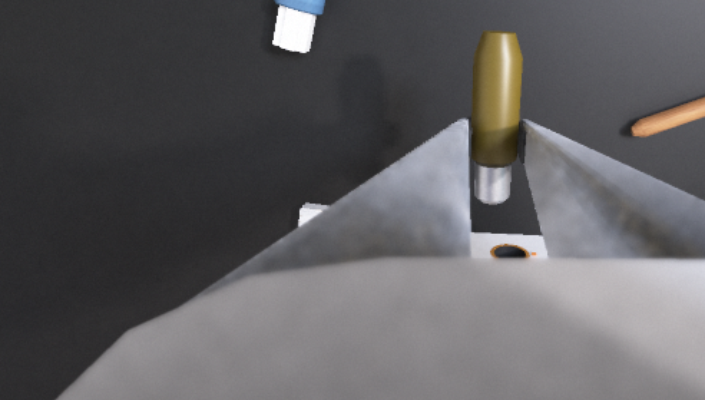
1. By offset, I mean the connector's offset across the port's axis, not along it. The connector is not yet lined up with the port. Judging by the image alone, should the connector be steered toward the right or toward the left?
Toward the right
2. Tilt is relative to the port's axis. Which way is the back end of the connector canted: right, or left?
It's canted left.
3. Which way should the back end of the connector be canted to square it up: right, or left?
It should be canted right.
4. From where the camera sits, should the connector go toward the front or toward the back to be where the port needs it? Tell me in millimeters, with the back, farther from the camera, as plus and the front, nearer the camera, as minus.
+10.7 mm
